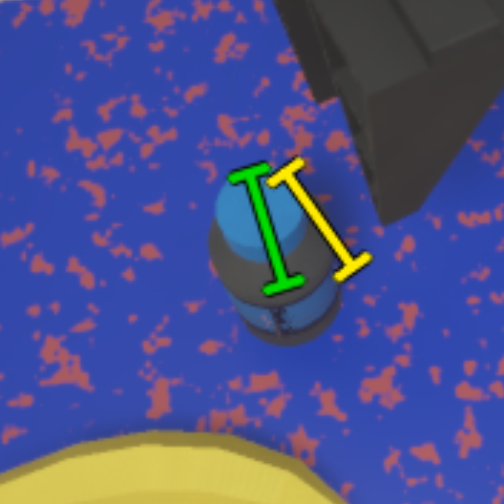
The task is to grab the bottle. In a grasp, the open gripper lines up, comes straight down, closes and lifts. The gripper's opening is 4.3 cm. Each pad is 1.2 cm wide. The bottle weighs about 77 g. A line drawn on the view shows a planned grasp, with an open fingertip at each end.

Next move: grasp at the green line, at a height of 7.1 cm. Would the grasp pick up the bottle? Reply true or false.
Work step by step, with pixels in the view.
Open fingertips: [249, 173] and [283, 285]
Way in: clear.
The fingers overlap it by 1.8 cm from their tips.
Width at the pads: 3.1 cm
Once gripped, the pads press on it about 30° from head-on.
Weight: about 77 g
Center of mass: [278, 260], 0.0 cm horizontally from the middle of where it's gripped
The pads can hold that.
Answer: true
